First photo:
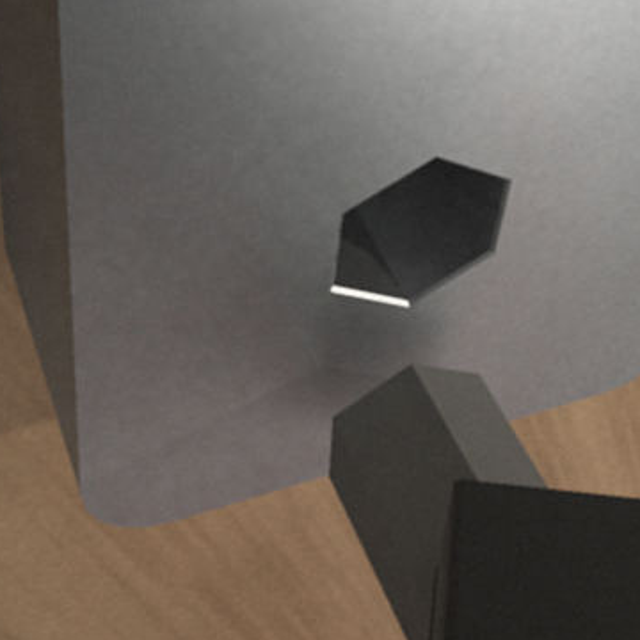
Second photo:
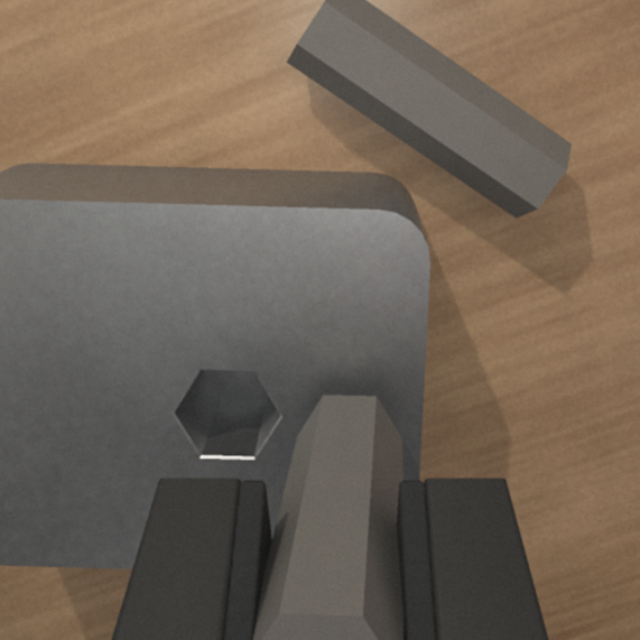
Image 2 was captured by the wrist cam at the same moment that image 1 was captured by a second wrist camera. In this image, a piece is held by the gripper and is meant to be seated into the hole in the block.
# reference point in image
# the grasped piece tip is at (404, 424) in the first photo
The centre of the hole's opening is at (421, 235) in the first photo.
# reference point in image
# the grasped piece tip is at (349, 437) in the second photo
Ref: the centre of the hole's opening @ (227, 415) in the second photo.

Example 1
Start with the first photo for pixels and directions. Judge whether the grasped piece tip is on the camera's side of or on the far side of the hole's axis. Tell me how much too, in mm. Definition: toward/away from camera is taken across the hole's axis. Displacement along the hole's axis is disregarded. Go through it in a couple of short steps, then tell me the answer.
The first photo: leading end at (404, 424), hole at (421, 235)
The second photo: leading end at (349, 437), hole at (227, 415)
Let g be the gap along the axis, d the offset away from the first photo's camera, and s the offset to the right in the first photo
s ≈ -7.3 mm
In the first photo it looks 11.3 mm out along the axis: 0.78 g + 0.62 d + 0.03 s = 11.3
In the second photo it looks -1.5 mm out along the axis: 0.46 g - 0.59 d - 0.67 s = -1.5
Solving: g = 3.8 mm, d = 13.8 mm
Answer: 13.8 mm to the far side
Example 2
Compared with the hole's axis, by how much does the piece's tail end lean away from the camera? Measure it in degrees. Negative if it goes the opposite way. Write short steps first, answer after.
If it were straight, the piece would be seen about 58° from end-on
It's seen about 55° from end-on
Its tail end leans 58 - 55 = 3° towards the camera, so its leading end points away from the camera
Answer: -3
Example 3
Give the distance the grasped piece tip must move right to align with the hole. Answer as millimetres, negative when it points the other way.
7.3
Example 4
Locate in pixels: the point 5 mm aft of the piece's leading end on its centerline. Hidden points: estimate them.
(432, 476)
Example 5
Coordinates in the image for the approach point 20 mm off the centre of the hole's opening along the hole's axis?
(557, 466)
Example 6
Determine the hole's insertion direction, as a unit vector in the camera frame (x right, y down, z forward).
[-0.46, -0.64, 0.61]
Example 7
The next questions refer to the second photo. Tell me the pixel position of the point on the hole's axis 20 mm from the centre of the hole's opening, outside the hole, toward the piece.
(199, 501)
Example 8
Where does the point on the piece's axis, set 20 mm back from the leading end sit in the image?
(338, 532)
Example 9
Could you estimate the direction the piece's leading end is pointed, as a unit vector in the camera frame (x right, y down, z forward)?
[0.06, -0.22, 0.97]
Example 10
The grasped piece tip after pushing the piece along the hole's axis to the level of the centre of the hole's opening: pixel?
(349, 423)
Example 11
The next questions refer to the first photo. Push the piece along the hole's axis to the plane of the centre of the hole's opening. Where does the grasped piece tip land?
(385, 387)
